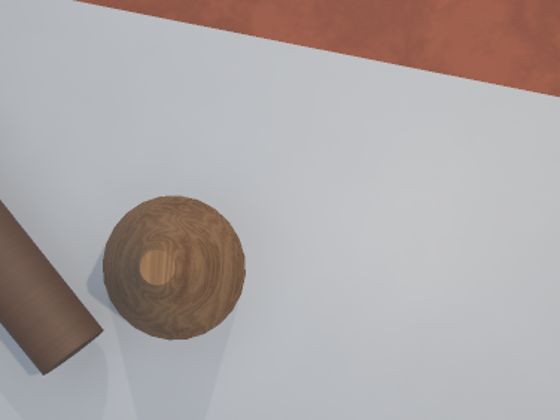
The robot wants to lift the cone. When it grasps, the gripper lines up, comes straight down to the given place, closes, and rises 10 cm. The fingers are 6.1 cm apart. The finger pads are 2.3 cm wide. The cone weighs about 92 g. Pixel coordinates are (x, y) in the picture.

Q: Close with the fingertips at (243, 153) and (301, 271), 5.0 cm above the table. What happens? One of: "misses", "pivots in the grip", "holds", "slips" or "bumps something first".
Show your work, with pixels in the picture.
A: Way in: clear.
Between the pads: nothing. They close 2.8 cm to the side of it.
Answer: misses
